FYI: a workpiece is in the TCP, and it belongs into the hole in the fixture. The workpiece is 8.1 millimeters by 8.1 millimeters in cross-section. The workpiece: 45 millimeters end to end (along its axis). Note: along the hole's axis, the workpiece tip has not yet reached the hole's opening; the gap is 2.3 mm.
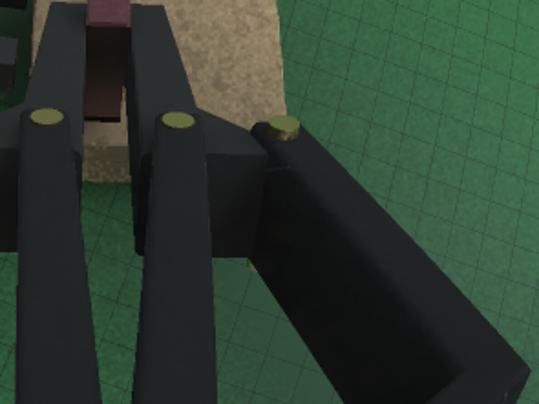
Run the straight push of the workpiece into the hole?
Yes. It's lined up and straight, so push it straight in.
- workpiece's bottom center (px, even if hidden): [102, 101]
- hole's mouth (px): [102, 105]
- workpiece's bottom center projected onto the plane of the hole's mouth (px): [102, 105]
